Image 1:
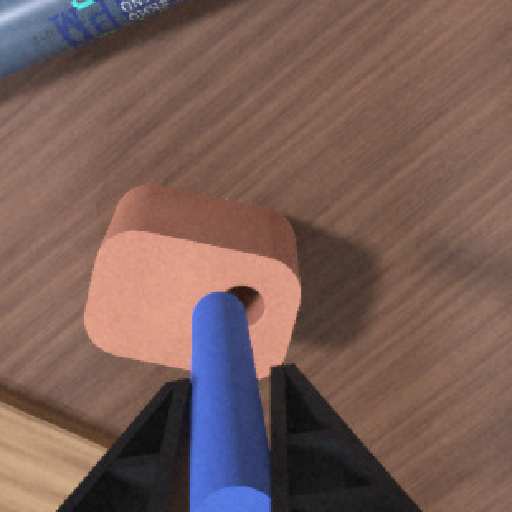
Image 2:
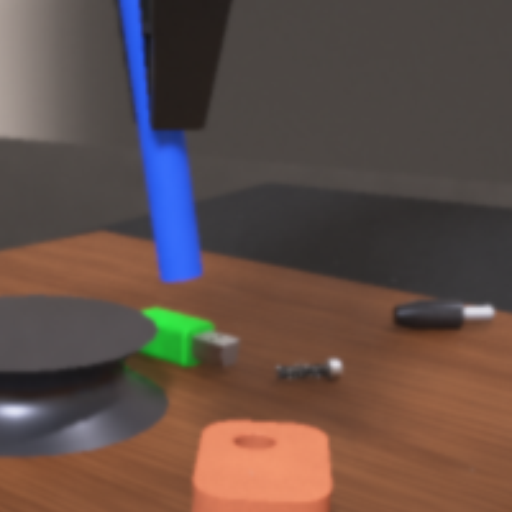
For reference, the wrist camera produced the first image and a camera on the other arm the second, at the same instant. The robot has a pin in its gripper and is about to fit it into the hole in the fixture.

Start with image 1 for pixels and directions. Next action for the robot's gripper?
Swing the pin's rear end 3° left and 9° to the far side, pivoting on its tip. Move the pin 3 mm right and 15 mm to the far side. Then slide it straight in.
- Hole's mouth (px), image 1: x=241, y=307
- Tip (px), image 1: x=219, y=318
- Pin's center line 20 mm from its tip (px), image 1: x=223, y=377
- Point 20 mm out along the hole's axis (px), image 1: x=239, y=368
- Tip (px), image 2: x=181, y=276
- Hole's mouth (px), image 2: x=254, y=440
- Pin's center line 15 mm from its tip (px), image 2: x=169, y=189
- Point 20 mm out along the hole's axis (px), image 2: x=259, y=339
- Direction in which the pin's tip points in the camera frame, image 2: [0.15, 0.93, 0.34]
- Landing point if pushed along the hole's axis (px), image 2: x=178, y=448
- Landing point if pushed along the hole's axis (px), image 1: x=226, y=226
